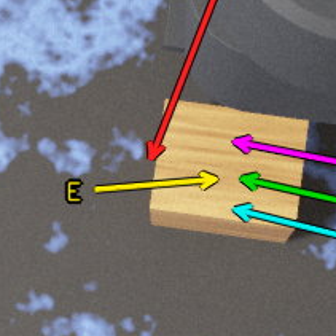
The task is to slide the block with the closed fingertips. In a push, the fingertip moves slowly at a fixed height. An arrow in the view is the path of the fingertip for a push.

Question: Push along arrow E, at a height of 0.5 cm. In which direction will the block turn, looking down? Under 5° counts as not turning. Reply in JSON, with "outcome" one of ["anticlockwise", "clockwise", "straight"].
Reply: {"outcome": "straight"}

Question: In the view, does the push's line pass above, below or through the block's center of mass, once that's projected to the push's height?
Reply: Through it

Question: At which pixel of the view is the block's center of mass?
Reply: (227, 173)

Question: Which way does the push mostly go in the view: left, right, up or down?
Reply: right

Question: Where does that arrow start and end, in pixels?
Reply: From (96, 189) to (215, 179)
